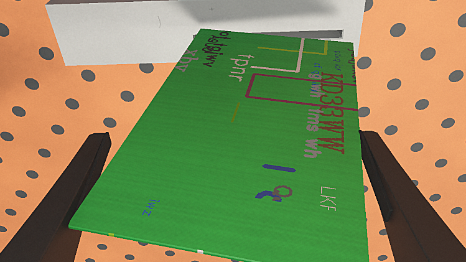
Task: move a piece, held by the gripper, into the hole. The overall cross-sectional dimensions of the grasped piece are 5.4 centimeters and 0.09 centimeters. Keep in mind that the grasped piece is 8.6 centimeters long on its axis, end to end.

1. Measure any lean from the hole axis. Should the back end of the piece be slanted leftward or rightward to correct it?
It should be slanted rightward.

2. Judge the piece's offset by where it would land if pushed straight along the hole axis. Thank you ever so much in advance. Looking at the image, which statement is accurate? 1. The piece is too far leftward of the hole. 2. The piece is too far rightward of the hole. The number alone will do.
2

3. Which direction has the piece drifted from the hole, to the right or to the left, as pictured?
It has drifted to the right.

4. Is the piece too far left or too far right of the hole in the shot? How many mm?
Right, 3 mm

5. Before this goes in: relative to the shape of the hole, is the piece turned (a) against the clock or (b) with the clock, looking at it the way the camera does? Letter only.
b

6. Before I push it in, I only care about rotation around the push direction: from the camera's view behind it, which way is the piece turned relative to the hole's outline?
Clockwise

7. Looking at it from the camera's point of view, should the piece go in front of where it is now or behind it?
behind

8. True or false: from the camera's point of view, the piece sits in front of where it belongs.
True

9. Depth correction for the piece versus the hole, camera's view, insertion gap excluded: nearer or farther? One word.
farther
